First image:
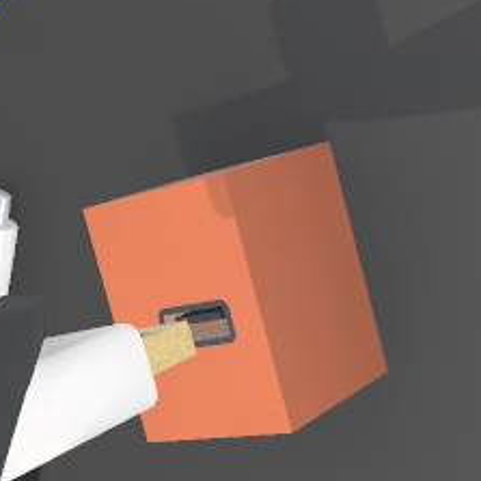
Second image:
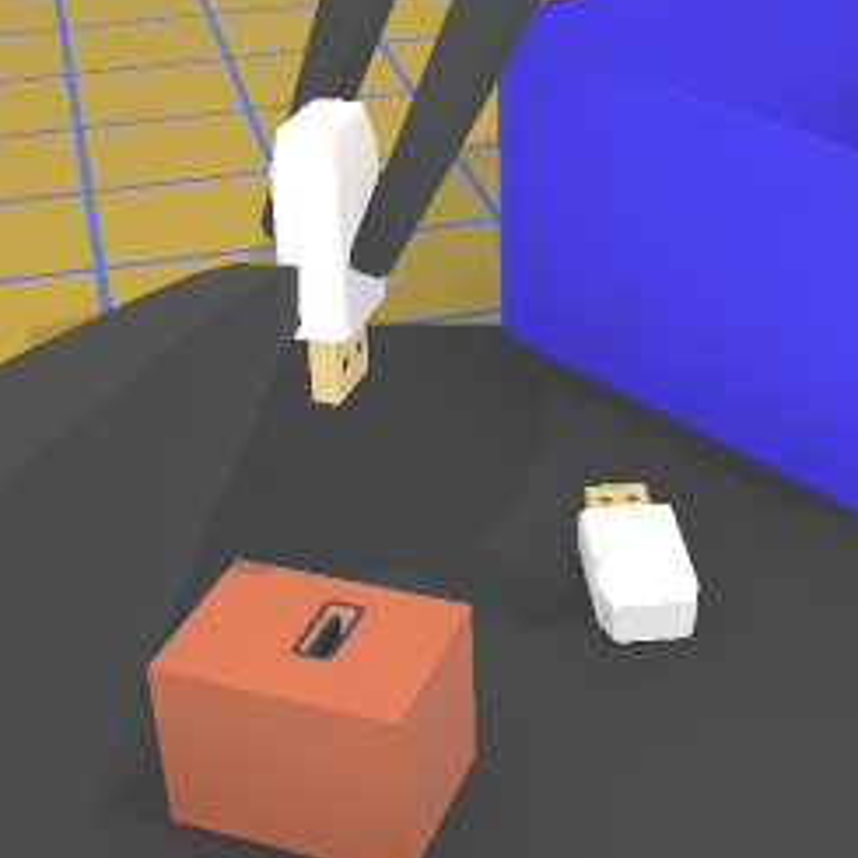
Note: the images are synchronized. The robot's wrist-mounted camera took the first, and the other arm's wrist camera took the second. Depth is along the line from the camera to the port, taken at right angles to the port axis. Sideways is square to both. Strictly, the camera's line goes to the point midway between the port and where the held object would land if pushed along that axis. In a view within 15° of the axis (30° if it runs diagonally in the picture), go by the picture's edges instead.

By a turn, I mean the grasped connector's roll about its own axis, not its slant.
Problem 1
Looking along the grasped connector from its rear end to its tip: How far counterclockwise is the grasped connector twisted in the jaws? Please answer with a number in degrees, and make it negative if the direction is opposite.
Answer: 23
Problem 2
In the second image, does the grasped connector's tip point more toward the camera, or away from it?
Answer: away
